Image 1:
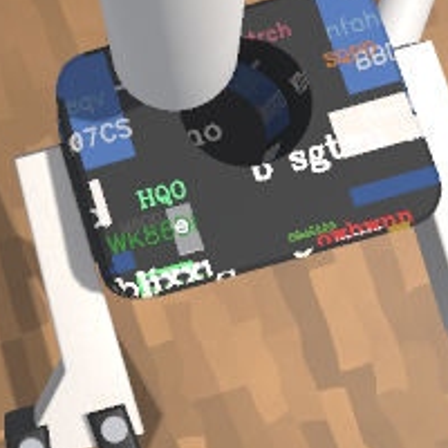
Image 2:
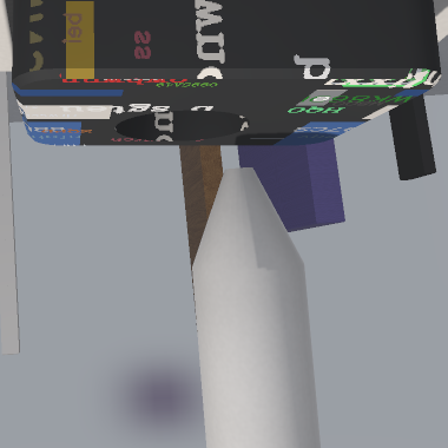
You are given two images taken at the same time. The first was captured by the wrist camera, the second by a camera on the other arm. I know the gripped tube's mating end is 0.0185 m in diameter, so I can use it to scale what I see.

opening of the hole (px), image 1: (244, 101)
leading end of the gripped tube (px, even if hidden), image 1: (175, 81)
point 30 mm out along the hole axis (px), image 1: (276, 65)
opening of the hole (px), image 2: (181, 127)
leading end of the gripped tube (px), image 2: (238, 168)
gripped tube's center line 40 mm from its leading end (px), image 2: (258, 403)
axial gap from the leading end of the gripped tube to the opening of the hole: 5.9 mm
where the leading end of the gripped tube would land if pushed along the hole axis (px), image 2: (237, 134)
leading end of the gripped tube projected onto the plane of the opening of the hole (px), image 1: (172, 88)
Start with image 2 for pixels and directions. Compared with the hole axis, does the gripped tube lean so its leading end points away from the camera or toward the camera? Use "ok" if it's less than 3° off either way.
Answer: toward
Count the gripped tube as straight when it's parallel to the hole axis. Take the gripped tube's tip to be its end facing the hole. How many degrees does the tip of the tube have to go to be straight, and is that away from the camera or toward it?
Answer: 7°, away from the camera
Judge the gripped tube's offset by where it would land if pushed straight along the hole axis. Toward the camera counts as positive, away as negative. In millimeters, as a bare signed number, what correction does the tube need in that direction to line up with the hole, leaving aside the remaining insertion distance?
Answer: 7.9
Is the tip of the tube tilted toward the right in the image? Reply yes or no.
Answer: no
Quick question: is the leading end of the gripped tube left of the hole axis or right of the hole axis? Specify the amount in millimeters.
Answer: right, 9.2 mm
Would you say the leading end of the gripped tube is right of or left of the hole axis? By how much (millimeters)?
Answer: right, 9.2 mm
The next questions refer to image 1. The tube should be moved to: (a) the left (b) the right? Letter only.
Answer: b
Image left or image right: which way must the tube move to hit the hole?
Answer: Image right
